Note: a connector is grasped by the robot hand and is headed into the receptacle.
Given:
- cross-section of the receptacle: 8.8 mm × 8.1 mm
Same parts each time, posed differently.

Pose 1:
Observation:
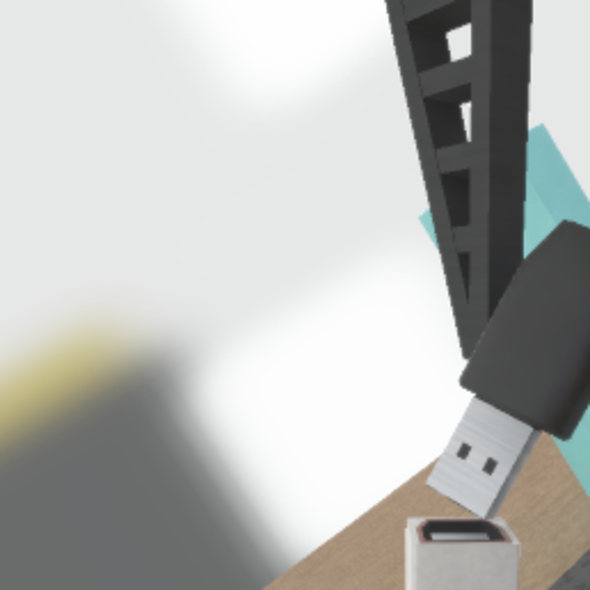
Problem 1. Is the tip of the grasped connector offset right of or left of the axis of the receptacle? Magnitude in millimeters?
right, 0.2 mm
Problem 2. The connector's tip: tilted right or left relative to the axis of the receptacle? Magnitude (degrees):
left, 27°
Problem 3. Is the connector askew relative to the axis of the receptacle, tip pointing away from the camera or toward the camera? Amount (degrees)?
toward, 6°
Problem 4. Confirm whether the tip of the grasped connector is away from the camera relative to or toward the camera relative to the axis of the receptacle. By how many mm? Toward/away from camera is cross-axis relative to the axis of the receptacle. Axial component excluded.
away, 4.6 mm
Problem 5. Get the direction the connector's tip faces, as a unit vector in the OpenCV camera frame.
[-0.46, 0.88, 0.09]

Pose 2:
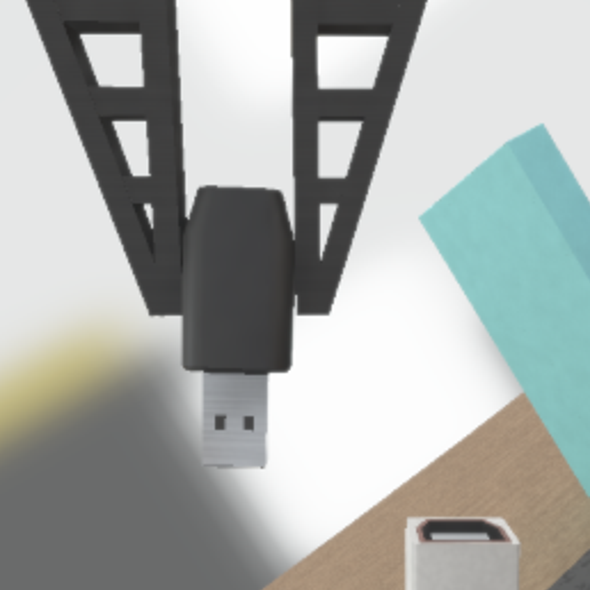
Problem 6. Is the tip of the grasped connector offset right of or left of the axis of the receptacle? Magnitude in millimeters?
left, 27.0 mm
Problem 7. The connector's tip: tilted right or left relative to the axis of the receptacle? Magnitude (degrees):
left, 2°
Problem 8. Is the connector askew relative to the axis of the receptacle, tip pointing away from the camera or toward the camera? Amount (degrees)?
0°
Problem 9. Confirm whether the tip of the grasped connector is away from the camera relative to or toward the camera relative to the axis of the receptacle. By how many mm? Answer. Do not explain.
away, 14.0 mm
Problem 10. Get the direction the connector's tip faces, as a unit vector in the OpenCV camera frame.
[-0.04, 0.99, 0.12]

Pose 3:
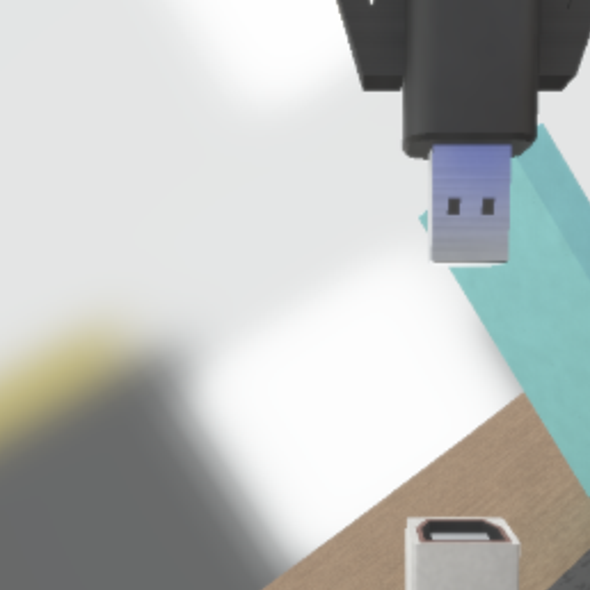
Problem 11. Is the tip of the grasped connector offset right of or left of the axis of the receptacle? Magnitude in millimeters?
0.0 mm
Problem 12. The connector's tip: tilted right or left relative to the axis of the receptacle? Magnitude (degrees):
0°
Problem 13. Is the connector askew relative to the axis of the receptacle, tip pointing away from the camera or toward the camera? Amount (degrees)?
0°
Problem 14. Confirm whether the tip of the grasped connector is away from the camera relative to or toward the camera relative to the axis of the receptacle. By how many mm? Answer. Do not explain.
0.0 mm
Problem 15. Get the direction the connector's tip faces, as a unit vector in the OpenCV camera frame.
[0.00, 0.99, 0.13]

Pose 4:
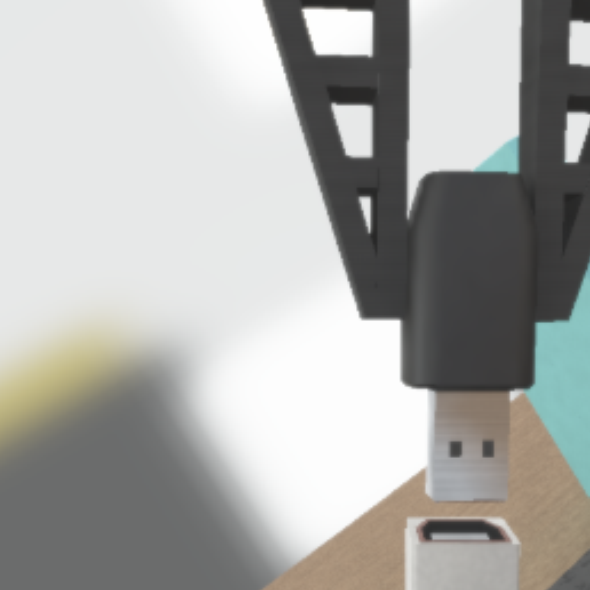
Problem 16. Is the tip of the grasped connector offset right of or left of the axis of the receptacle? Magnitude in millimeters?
right, 0.2 mm
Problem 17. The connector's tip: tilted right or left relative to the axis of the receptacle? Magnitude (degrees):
0°
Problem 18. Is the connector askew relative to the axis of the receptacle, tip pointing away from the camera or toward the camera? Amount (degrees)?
toward, 2°
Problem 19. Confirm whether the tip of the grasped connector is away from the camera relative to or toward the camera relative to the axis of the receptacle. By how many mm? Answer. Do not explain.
toward, 1.6 mm
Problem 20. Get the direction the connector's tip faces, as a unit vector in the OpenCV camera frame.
[-0.01, 1.00, 0.09]

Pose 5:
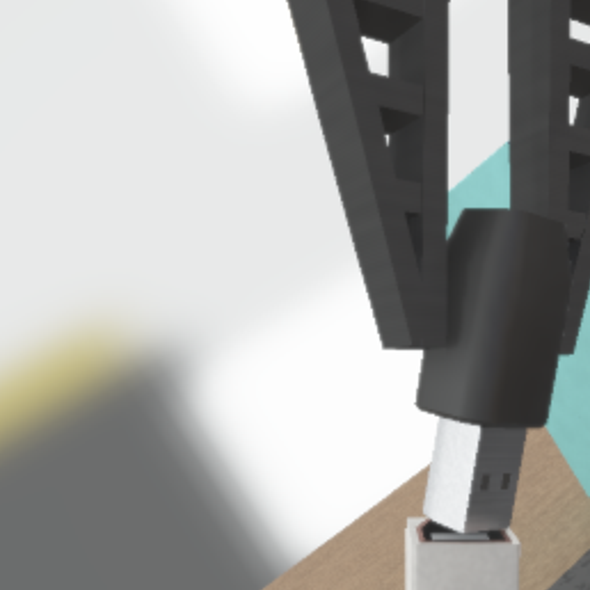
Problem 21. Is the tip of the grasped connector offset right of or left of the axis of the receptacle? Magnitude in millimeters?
right, 0.2 mm
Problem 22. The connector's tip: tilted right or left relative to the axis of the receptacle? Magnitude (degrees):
left, 8°
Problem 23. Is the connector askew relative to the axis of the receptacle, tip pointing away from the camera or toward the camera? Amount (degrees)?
toward, 1°
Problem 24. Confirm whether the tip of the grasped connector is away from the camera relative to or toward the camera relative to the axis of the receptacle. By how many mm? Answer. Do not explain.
away, 0.2 mm
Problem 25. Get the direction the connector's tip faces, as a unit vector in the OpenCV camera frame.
[-0.14, 0.98, 0.13]

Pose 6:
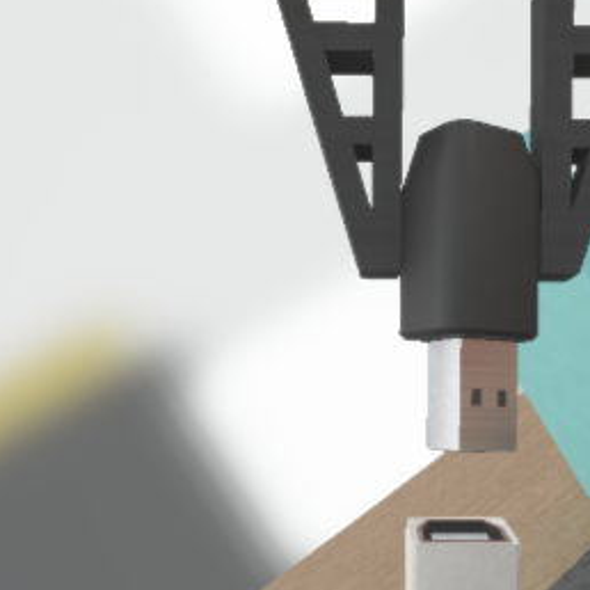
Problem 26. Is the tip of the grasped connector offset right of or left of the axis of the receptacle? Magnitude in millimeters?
right, 0.5 mm
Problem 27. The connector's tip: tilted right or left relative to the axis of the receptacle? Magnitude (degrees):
0°
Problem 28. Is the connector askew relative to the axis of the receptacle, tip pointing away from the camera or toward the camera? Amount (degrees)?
toward, 7°
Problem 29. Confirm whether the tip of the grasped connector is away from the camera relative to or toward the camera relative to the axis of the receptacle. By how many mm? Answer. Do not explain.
toward, 2.0 mm
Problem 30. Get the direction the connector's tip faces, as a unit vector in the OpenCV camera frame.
[-0.01, 1.00, 0.00]

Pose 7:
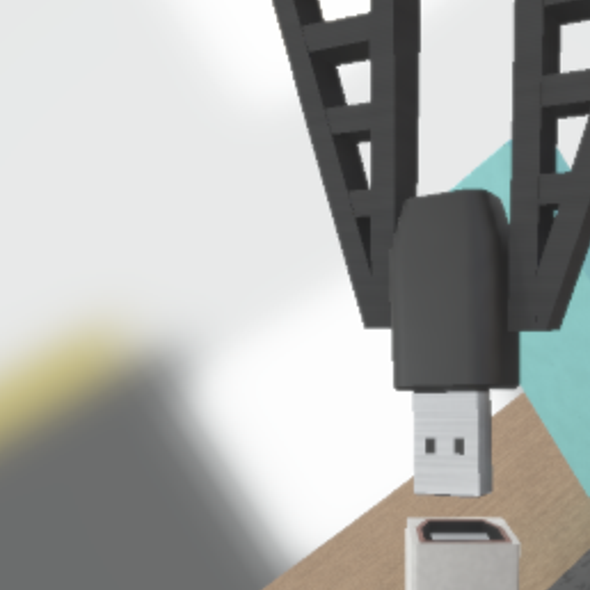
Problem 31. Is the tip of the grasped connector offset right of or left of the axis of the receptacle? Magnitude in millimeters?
left, 0.3 mm
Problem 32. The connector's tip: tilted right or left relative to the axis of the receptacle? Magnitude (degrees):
right, 2°
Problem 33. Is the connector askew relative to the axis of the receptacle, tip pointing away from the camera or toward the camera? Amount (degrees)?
toward, 6°
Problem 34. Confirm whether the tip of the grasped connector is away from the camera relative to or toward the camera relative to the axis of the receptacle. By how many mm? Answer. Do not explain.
away, 3.7 mm
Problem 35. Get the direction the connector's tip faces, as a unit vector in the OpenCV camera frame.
[0.02, 1.00, 0.01]

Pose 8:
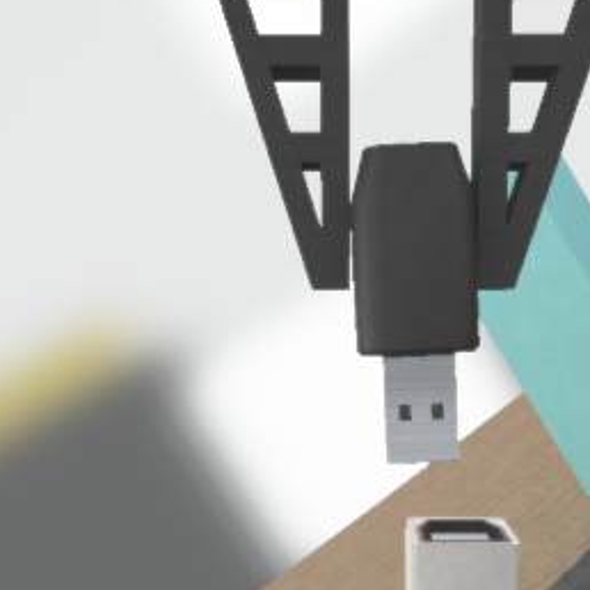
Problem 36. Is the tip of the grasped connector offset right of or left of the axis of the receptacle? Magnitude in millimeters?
left, 4.6 mm
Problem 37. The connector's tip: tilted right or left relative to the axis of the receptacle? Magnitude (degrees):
right, 3°
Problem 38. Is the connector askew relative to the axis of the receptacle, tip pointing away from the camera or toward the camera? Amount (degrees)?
toward, 2°
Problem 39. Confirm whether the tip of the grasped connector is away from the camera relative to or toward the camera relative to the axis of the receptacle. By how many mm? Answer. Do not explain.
away, 1.4 mm
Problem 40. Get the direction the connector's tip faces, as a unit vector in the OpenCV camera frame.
[0.05, 0.99, 0.10]
